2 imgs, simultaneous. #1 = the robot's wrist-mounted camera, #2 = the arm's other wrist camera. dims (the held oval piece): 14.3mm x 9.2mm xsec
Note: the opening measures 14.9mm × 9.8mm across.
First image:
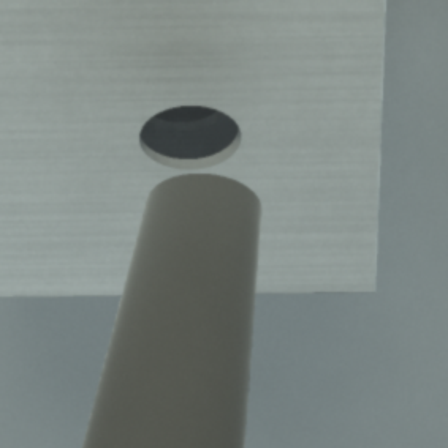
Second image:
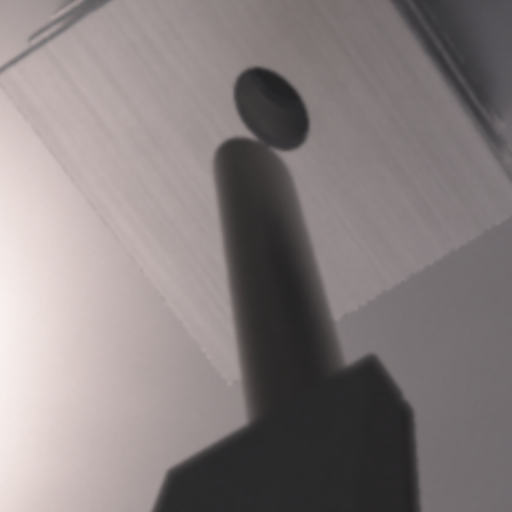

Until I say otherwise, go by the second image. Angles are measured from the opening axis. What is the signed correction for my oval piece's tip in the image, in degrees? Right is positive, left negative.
10°
